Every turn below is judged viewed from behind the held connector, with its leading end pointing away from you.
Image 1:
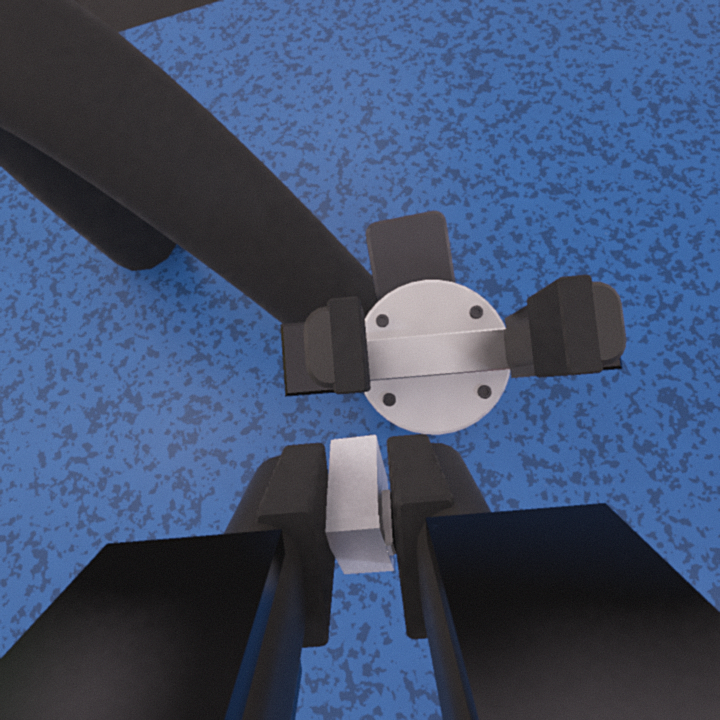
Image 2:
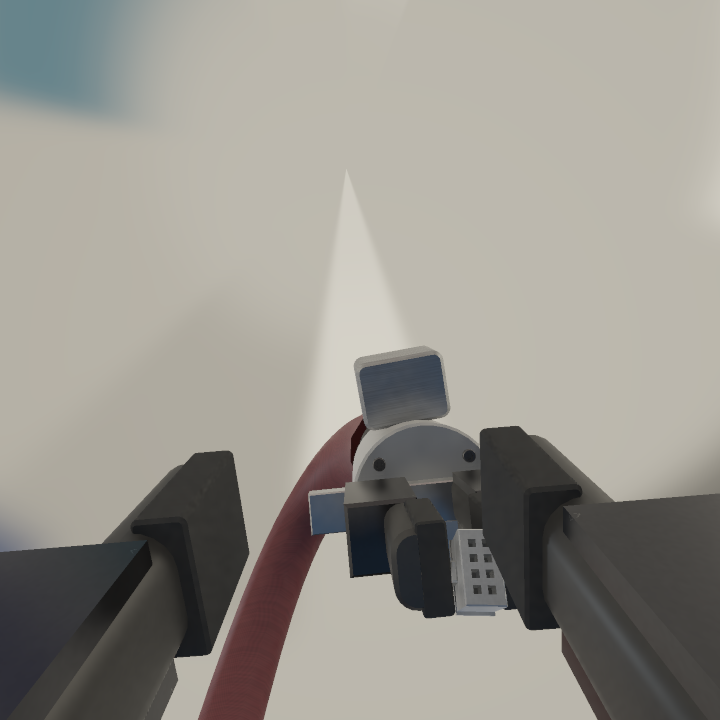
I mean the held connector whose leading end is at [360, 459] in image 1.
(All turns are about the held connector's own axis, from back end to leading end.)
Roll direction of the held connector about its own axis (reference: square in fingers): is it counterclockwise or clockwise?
counterclockwise
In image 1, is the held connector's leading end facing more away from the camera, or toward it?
away
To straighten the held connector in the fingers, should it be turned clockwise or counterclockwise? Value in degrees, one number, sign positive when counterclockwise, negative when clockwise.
-6
